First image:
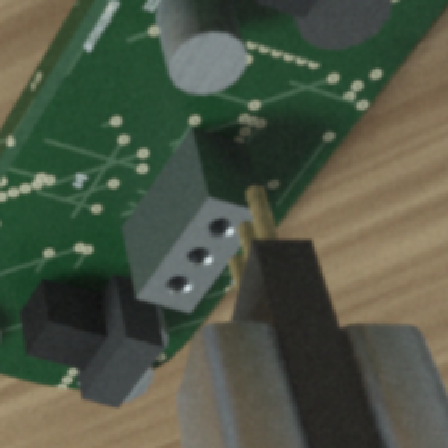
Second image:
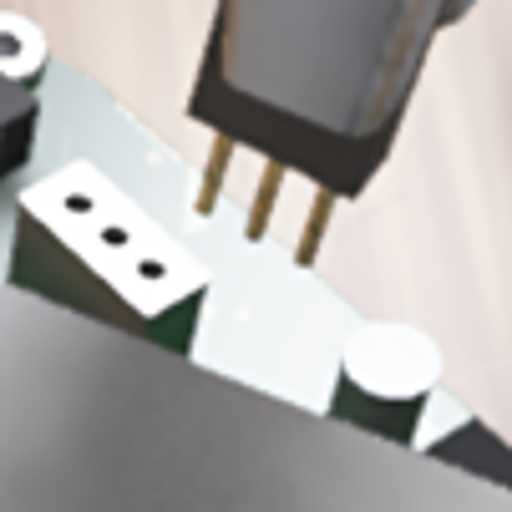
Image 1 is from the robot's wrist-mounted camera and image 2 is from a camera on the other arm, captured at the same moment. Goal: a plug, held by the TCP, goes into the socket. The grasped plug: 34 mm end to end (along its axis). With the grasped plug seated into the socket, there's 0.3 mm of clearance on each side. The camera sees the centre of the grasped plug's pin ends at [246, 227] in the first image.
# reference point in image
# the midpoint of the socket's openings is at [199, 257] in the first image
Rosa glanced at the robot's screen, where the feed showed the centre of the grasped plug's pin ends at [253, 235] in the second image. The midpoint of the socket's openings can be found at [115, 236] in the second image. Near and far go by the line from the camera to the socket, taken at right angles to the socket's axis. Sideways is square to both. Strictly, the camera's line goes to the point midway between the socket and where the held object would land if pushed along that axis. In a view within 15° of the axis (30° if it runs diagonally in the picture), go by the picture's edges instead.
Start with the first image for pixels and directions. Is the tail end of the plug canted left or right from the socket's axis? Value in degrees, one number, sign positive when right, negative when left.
0.8
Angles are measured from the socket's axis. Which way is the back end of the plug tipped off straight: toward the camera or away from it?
The back end is tipped toward the camera.
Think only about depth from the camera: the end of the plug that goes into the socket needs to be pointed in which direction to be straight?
Toward the camera
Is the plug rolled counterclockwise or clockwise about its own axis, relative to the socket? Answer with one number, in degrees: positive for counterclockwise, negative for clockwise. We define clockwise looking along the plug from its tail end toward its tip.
19.4
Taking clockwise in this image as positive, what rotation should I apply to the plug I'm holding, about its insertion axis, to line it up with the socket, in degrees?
+19.4°
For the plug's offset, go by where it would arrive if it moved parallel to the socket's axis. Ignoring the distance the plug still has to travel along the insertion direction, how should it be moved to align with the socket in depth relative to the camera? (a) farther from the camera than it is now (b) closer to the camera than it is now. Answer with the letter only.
a
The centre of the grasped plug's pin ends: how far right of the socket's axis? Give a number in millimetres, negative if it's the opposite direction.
4.2
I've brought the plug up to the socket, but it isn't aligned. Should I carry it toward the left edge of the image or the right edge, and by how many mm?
The left edge, 4.2 mm
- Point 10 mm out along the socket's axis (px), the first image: [219, 341]
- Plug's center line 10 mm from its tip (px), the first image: [270, 311]
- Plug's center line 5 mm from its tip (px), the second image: [272, 176]
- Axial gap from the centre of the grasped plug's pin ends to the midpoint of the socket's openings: 6.3 mm
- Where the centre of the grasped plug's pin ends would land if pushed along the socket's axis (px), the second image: [234, 306]
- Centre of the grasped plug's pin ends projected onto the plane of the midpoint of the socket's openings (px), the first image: [232, 175]
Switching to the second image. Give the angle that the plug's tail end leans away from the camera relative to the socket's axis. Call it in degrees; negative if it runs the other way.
-0.7
